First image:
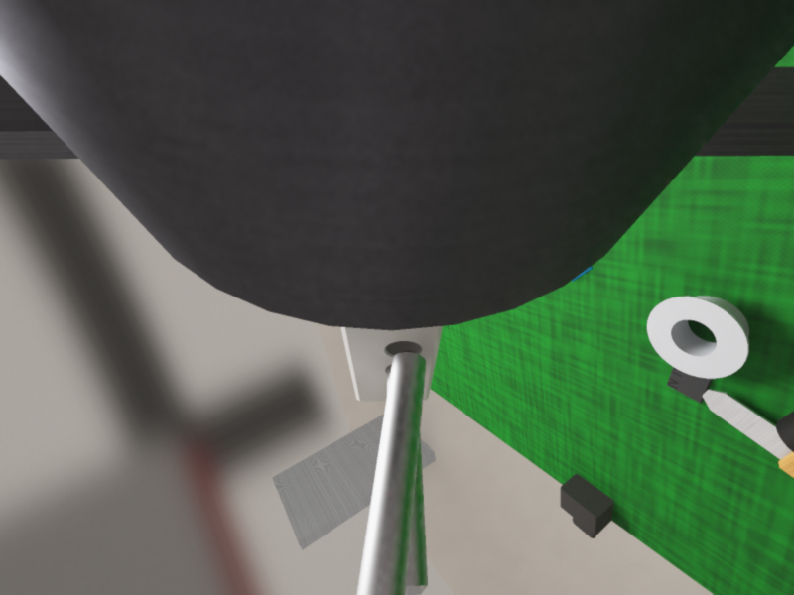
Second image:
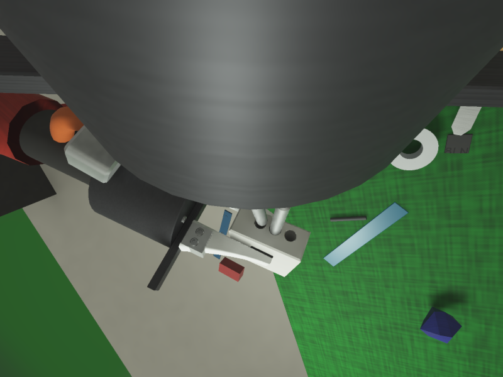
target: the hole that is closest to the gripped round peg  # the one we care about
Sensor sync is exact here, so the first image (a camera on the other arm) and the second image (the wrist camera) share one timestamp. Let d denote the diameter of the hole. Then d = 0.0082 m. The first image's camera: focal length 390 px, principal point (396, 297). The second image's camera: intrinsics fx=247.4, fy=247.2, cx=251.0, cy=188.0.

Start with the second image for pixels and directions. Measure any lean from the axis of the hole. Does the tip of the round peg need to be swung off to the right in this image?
No.

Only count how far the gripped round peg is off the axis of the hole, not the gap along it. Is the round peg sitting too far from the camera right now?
Yes

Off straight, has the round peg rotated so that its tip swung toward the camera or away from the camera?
Away from the camera

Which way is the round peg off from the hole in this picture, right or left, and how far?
Right, 1.1 mm

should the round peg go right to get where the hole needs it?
no

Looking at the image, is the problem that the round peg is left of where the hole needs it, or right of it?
It's right of it.
